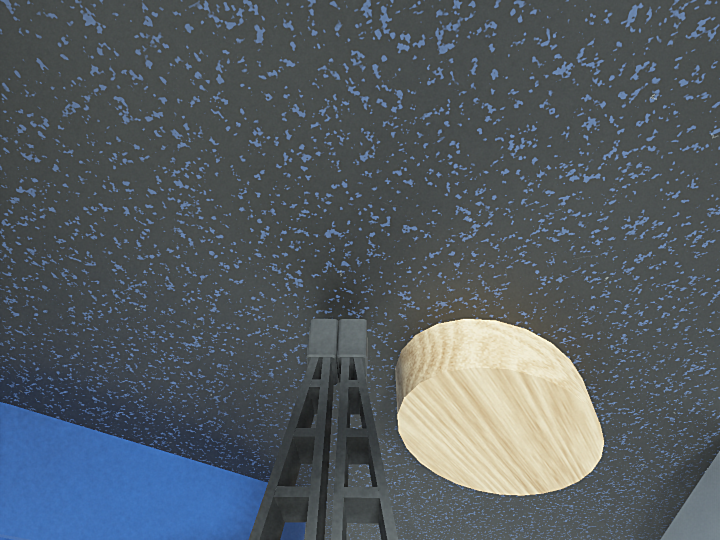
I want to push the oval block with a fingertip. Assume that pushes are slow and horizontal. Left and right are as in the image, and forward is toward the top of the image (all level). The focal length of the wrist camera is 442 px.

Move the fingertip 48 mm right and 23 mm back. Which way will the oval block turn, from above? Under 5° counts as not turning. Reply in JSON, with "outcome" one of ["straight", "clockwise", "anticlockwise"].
{"outcome": "clockwise"}

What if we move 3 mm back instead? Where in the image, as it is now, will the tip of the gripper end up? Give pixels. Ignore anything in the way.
(340, 338)

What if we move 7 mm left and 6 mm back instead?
(320, 343)
